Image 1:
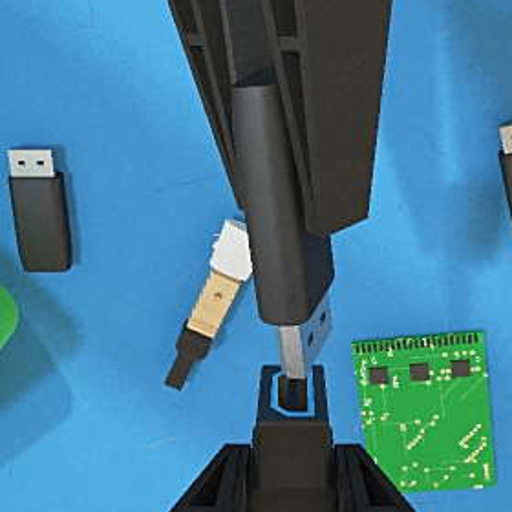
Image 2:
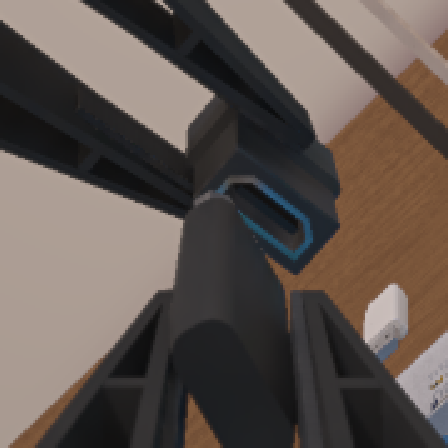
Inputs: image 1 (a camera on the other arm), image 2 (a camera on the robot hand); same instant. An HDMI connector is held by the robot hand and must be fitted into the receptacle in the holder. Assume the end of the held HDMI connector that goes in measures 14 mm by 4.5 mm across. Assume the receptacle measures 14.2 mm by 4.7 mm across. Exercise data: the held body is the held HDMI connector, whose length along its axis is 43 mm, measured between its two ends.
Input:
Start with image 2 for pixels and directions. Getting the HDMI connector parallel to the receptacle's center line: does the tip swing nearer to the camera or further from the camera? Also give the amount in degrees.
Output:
10 degrees nearer
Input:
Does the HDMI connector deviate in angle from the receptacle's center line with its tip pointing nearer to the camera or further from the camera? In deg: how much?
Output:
10 degrees further
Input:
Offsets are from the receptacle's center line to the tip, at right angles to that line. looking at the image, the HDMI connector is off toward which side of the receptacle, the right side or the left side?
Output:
the left side
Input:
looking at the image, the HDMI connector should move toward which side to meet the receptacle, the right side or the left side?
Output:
the right side
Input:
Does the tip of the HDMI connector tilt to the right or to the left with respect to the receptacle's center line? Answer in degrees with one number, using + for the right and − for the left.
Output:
1
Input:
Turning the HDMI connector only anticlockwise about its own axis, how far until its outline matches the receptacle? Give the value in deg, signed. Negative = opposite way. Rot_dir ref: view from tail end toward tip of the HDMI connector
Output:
20
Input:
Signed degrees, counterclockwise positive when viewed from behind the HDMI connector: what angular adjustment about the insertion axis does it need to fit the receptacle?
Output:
+20
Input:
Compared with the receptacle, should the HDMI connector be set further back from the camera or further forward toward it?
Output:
Further back
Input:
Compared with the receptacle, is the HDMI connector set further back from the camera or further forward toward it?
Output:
Further forward
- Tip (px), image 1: (305, 352)
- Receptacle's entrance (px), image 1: (292, 390)
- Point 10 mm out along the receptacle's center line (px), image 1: (292, 330)
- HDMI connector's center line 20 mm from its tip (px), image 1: (290, 229)
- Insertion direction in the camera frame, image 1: [0.00, 0.99, 0.12]
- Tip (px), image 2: (234, 234)
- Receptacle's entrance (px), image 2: (267, 213)
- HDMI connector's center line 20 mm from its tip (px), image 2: (233, 296)
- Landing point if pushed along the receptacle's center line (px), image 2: (233, 203)
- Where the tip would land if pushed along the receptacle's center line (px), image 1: (305, 405)
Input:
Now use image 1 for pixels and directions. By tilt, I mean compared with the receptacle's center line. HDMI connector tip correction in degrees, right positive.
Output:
-7
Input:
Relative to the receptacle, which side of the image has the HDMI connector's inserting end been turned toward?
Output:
Right
